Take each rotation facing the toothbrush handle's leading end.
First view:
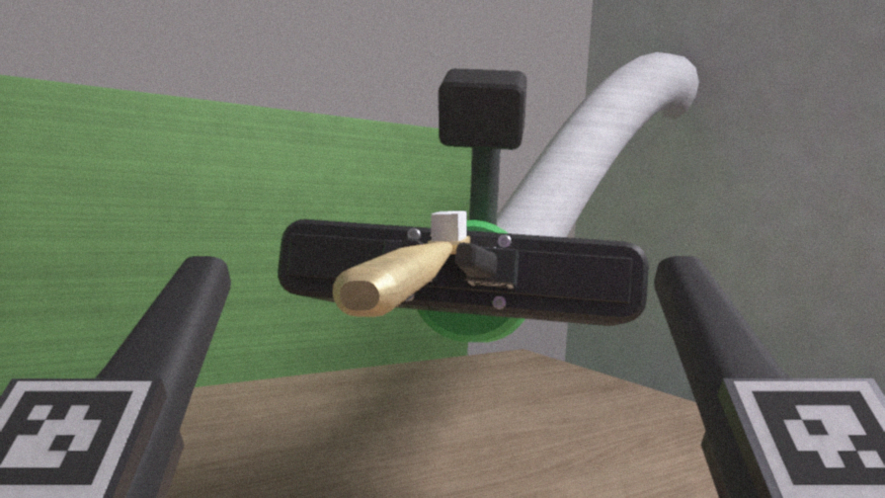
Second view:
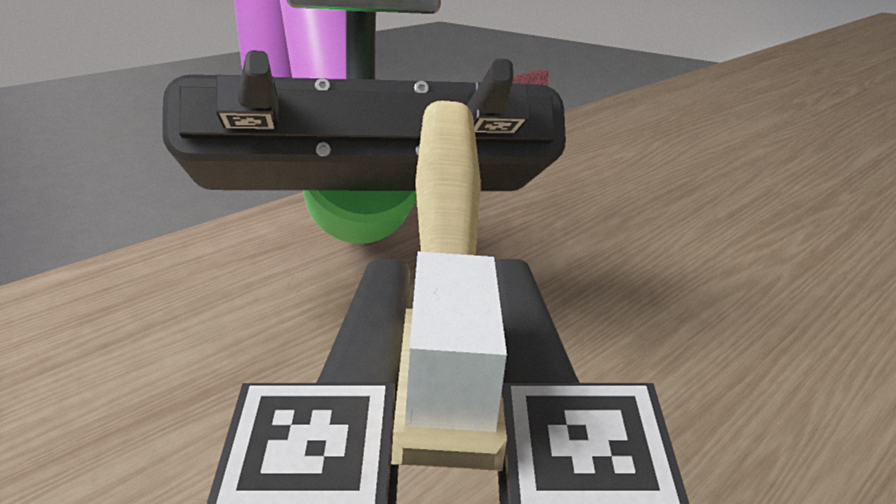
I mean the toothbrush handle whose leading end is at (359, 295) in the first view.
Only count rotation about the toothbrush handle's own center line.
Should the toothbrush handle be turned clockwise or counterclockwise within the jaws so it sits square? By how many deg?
5 deg clockwise
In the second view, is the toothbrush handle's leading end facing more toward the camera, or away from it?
away
